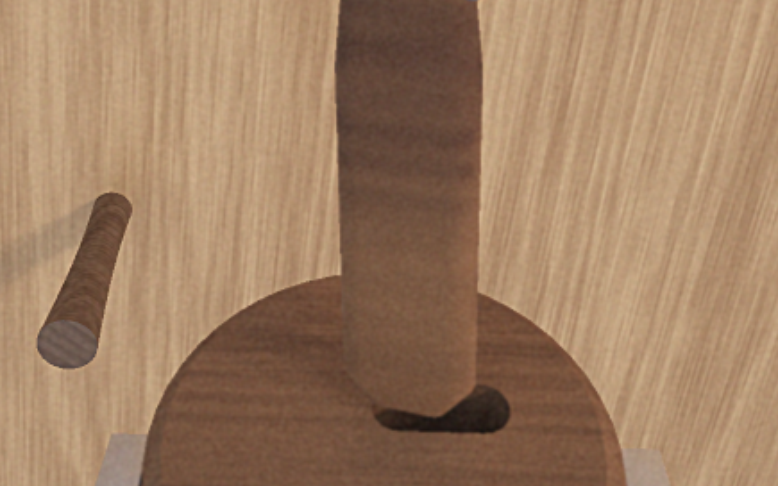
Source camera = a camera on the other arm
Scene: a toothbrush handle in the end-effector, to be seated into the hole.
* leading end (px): [408, 400]
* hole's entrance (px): [440, 407]
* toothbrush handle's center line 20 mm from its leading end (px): [408, 250]
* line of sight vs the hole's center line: 39 degrees
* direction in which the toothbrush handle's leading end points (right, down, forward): [0.03, 0.95, 0.33]
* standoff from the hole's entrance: 0.24 cm
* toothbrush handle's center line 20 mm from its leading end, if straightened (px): [411, 270]
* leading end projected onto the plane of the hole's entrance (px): [408, 414]

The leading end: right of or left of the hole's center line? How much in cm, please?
0.37 cm left

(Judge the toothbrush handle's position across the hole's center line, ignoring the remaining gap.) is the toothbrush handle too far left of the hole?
yes

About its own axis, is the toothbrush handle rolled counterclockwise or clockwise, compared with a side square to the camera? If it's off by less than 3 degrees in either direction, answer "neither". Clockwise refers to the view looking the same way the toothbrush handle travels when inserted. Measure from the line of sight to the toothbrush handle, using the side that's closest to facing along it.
clockwise

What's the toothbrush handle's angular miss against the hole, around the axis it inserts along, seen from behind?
15 degrees clockwise

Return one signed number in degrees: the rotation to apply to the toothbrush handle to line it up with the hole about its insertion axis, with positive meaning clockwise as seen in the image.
-15

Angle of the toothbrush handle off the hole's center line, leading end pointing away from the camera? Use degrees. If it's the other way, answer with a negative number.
-9

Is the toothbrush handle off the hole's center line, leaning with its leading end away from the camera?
no

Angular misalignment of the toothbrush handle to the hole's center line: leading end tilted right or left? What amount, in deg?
1 degree right

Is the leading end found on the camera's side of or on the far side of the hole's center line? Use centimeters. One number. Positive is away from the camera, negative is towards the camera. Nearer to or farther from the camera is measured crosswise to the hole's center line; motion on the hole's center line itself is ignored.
-0.14

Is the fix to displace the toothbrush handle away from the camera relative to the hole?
Yes
